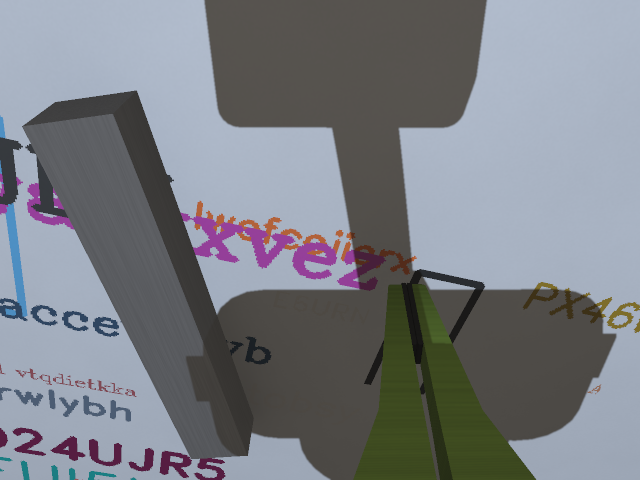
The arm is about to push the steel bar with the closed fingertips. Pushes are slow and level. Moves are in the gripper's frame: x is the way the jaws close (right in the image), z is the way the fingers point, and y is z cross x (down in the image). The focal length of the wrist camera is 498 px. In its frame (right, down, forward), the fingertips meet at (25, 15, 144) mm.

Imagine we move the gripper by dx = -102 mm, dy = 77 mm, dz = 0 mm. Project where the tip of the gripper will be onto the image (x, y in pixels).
(123, 446)

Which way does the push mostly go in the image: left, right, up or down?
left

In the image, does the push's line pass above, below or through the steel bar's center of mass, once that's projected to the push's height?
Below it

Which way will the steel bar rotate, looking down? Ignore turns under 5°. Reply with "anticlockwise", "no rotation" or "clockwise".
clockwise
